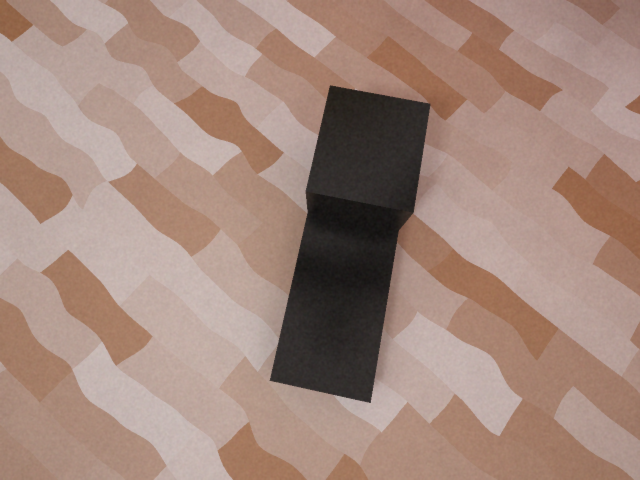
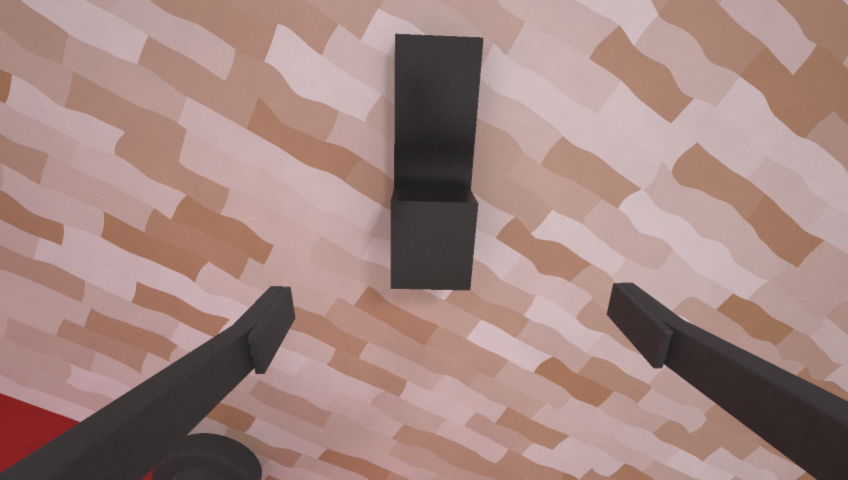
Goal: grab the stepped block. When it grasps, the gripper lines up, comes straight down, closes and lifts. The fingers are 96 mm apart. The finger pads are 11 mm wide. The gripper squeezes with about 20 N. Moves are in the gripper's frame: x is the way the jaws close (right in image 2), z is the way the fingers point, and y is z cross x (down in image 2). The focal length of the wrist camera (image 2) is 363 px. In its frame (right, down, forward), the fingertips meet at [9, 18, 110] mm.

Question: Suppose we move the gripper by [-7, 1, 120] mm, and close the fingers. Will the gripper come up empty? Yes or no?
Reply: No

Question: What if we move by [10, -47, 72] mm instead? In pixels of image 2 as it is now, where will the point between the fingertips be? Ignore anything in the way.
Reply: [464, 122]

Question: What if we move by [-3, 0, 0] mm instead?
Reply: [443, 300]

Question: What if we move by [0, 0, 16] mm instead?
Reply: [448, 276]

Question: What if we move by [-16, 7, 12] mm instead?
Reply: [402, 299]

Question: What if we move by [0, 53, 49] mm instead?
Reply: [440, 344]

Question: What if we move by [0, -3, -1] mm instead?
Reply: [452, 295]

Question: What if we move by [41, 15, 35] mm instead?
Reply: [544, 286]

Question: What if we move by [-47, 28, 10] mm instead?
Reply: [315, 354]
